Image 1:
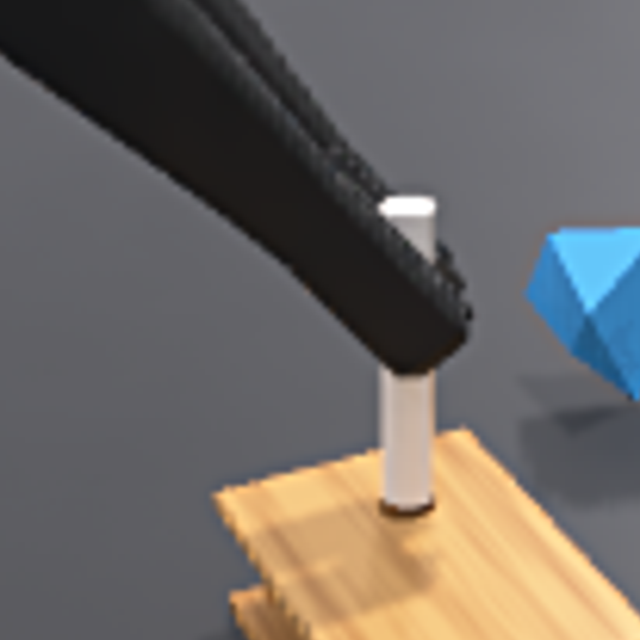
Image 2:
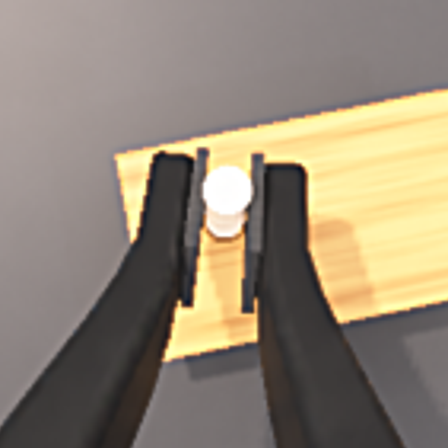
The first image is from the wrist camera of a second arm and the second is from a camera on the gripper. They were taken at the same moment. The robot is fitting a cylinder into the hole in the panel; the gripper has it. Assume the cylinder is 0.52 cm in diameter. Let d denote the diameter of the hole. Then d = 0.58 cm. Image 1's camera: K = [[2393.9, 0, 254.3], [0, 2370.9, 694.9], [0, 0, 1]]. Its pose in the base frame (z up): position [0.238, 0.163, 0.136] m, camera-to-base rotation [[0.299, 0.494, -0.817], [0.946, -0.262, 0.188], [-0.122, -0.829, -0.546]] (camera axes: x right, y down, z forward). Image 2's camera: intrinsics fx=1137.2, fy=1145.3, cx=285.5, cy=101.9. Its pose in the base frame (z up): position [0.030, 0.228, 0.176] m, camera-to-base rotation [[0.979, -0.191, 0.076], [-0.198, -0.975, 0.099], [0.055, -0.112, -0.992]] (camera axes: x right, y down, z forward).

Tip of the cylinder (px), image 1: (407, 495)
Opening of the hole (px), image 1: (407, 504)
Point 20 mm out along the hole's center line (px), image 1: (389, 330)
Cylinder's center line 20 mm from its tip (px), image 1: (408, 318)
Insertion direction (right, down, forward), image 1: [0.12, 0.83, 0.55]
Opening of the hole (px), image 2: (224, 219)
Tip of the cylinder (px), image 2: (224, 218)
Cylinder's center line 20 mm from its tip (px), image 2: (226, 202)
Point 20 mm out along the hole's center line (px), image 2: (224, 218)
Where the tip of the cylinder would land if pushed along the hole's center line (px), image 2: (224, 218)
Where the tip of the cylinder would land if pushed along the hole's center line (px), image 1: (408, 504)

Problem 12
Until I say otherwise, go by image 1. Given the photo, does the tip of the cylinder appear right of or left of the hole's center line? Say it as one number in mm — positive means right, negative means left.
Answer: 0.2

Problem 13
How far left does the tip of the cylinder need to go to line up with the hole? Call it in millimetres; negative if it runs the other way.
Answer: 0.2

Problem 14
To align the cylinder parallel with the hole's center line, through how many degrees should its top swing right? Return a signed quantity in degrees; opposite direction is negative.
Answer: -5

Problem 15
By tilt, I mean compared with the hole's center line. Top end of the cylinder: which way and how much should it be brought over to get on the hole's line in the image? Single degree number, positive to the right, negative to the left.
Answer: -5°
